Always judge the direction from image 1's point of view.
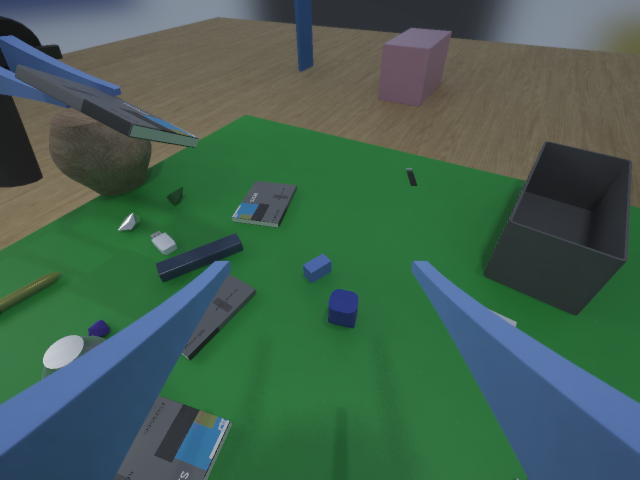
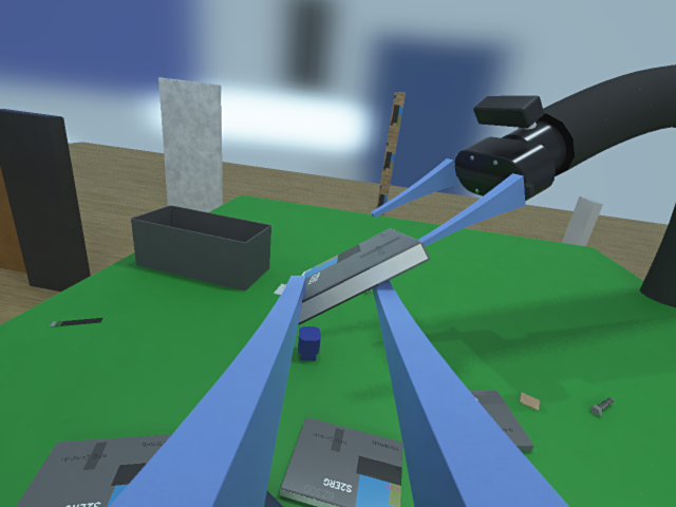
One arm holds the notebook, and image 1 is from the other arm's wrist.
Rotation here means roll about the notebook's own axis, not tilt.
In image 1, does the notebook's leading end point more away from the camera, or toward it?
toward

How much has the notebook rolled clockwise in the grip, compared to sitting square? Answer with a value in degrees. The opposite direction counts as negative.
27
